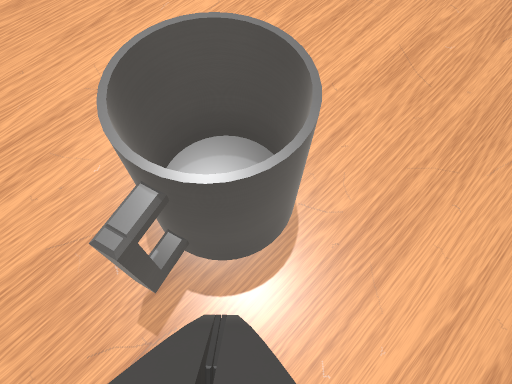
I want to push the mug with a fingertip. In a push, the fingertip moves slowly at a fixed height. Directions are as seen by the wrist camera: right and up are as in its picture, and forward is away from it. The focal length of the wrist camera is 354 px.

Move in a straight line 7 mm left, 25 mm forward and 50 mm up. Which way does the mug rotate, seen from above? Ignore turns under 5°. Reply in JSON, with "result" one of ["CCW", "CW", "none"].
{"result": "none"}
